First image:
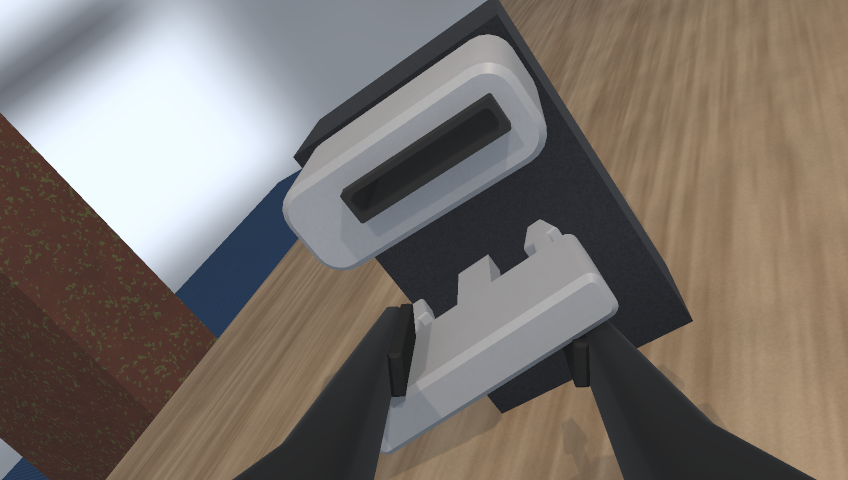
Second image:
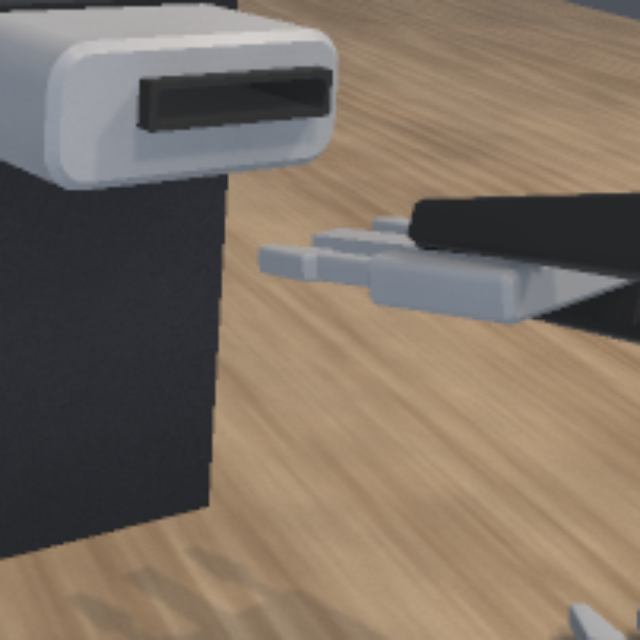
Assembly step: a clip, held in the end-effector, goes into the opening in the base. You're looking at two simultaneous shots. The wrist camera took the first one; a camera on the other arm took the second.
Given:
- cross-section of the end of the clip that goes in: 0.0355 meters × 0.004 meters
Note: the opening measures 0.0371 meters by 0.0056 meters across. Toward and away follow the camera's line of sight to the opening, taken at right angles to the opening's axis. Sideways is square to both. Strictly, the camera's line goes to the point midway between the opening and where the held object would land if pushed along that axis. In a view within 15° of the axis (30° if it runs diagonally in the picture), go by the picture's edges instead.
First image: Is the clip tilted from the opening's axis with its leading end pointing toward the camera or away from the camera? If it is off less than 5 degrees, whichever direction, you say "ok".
Away
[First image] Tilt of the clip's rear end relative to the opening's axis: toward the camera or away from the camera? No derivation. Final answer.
Toward
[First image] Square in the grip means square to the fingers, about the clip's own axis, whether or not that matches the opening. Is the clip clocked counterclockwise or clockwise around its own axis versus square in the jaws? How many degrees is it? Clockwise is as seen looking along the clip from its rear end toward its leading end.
Counterclockwise, 31 degrees
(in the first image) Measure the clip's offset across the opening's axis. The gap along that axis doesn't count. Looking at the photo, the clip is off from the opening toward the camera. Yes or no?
No
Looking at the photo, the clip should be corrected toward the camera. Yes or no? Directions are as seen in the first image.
Yes
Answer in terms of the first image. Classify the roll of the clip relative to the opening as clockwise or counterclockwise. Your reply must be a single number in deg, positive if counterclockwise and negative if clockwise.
1
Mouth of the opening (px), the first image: [422, 163]
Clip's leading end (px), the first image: [479, 271]
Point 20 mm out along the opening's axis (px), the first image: [414, 200]
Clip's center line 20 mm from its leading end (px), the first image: [481, 305]
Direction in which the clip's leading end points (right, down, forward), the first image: [0.06, -0.24, 0.97]
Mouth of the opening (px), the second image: [244, 99]
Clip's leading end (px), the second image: [324, 243]
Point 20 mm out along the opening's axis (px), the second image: [325, 124]
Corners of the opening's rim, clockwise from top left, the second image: [157, 90], [326, 77], [324, 108], [155, 123]
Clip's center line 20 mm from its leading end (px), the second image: [429, 255]
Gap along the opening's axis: 19.8 mm
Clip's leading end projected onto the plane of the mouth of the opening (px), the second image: [245, 211]
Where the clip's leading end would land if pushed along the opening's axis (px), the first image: [479, 228]
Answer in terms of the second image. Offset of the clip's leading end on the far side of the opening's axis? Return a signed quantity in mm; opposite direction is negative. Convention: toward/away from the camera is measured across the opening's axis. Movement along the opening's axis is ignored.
8.2
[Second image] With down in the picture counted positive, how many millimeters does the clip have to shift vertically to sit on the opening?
-17.9 mm
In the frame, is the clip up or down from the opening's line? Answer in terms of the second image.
It's down from the line in the frame.
